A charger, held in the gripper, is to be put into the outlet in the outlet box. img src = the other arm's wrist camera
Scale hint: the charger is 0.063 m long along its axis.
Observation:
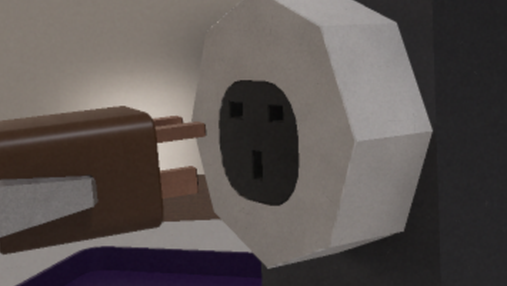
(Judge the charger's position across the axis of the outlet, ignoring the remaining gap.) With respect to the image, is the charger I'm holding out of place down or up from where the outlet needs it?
down
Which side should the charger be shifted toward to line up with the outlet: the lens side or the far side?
the lens side
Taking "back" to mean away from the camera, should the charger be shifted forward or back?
forward
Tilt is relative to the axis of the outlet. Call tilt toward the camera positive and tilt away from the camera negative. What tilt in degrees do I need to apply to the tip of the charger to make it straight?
-12.0°
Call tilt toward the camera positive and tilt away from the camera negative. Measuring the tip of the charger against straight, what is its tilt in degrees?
+12.0°
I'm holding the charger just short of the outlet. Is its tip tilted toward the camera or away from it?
Toward the camera.
